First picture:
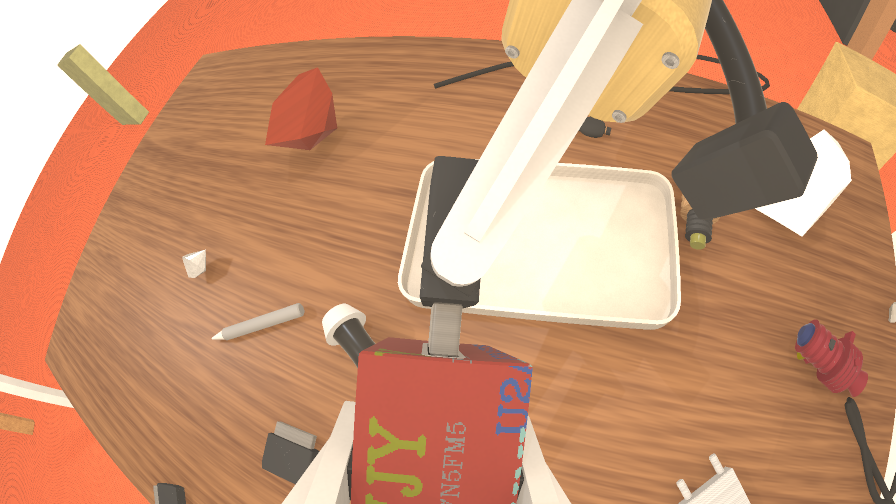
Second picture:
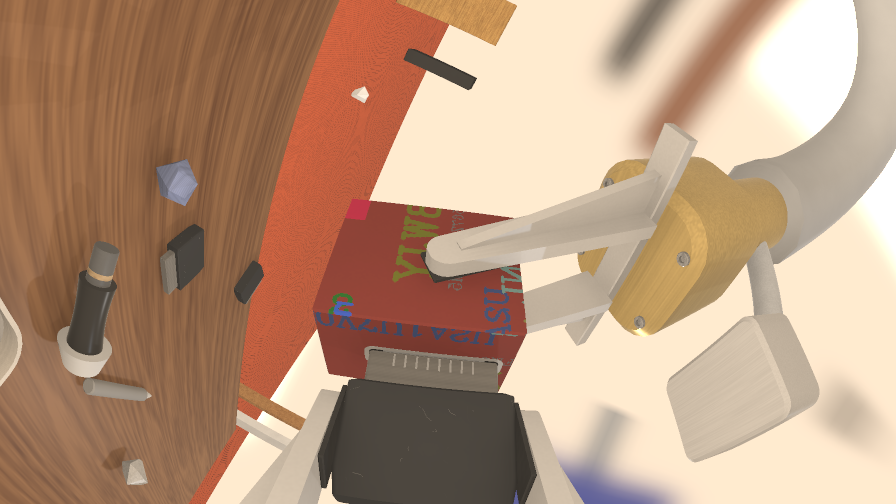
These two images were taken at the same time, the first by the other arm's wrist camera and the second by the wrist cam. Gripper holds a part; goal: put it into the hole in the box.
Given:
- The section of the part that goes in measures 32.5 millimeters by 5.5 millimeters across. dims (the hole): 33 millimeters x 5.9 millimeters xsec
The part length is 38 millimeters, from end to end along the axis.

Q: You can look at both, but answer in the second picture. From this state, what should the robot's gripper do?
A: It's lined up and straight, so push it straight in.
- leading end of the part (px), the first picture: x=440, y=348
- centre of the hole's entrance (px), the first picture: x=440, y=349
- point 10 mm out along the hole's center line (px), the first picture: x=444, y=305
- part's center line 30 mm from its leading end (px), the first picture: x=451, y=218
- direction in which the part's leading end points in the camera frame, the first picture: [-0.08, 0.98, -0.15]
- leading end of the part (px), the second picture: x=433, y=362
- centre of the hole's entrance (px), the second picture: x=433, y=361
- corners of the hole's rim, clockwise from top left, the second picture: x=368, y=348, x=499, y=361, x=494, y=373, x=369, y=359
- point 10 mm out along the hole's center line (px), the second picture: x=430, y=396
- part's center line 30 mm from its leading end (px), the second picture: x=424, y=476
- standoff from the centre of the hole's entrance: 0.2 mm
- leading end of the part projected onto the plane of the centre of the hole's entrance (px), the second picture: x=433, y=361
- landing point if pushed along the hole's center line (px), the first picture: x=440, y=349
